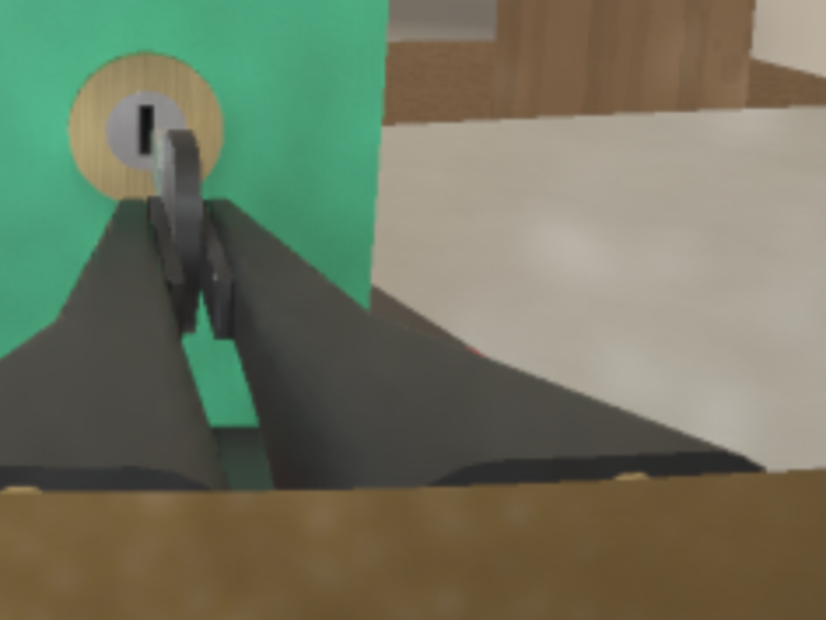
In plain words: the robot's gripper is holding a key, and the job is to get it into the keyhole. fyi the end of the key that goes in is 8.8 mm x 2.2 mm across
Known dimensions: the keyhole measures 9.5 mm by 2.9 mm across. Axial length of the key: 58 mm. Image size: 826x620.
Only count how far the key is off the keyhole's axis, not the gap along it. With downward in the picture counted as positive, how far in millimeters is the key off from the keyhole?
-4.2 mm
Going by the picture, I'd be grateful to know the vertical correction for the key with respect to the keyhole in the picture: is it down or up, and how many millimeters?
Down, 4.2 mm
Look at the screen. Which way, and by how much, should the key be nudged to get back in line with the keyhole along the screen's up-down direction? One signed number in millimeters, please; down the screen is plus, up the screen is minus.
+4.2 mm
